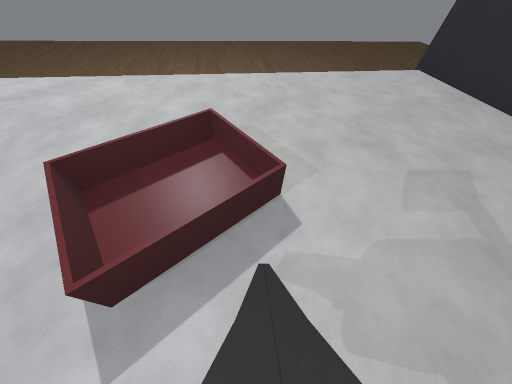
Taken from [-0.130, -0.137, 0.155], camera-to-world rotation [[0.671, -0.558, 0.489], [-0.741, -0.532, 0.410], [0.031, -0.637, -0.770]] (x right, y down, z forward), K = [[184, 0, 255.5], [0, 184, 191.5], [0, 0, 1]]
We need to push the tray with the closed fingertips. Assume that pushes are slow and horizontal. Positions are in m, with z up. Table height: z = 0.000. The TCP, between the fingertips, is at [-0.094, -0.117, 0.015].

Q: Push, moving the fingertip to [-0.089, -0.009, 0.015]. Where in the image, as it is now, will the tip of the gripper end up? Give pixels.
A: [182, 190]

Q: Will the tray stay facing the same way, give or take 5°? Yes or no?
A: Yes

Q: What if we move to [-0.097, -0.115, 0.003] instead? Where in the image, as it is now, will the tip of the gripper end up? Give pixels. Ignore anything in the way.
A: [257, 277]

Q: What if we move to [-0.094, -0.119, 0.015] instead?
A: [265, 274]

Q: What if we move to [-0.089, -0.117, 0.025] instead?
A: [268, 262]

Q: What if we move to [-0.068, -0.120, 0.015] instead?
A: [287, 250]
